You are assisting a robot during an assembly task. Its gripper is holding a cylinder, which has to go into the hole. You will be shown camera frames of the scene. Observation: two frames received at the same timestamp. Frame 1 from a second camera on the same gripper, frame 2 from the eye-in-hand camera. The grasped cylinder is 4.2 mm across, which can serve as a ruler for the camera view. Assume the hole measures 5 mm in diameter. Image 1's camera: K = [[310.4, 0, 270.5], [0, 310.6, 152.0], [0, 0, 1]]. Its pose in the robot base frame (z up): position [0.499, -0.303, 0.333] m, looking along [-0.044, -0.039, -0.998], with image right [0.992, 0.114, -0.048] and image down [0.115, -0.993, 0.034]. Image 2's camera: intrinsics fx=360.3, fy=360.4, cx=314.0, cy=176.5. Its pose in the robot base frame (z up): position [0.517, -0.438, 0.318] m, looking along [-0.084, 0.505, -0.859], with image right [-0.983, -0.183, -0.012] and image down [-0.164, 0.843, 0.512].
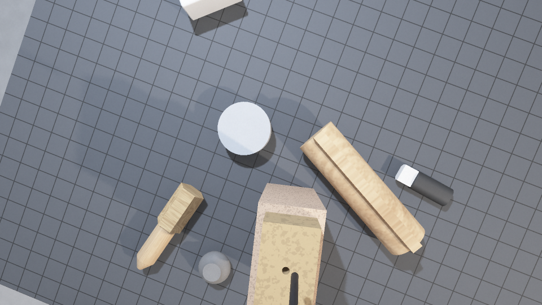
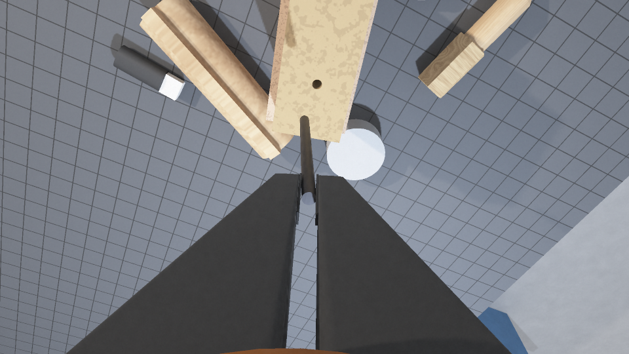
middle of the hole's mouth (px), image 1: (285, 270)
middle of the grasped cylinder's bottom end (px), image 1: (294, 275)
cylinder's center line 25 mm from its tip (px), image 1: (293, 301)
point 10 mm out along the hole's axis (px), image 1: (285, 277)
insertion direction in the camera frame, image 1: [0.05, -0.03, 1.00]
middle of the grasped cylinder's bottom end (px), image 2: (304, 119)
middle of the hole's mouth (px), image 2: (317, 84)
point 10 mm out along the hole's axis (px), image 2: (316, 90)
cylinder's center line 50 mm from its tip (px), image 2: (307, 167)
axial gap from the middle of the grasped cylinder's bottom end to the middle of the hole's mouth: 27.3 mm
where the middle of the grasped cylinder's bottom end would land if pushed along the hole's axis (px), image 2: (306, 100)
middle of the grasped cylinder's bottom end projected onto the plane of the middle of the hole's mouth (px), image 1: (293, 257)
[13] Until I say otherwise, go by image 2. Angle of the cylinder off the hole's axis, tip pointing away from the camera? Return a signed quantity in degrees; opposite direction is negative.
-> 4
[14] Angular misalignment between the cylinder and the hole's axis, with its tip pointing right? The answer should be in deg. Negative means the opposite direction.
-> -3
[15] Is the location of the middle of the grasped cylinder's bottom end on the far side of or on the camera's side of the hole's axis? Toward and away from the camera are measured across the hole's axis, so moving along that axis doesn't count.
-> far side
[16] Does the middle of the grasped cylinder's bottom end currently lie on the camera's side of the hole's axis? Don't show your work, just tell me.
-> no
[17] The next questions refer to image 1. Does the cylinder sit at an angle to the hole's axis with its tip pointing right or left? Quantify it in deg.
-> right, 3°
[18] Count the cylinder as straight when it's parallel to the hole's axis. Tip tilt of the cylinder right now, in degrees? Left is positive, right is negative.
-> -3°
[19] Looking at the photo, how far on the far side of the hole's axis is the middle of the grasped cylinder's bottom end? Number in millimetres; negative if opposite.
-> -8.5
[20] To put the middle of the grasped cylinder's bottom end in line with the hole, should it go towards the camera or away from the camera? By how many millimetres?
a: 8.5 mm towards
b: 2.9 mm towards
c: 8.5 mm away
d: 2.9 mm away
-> c
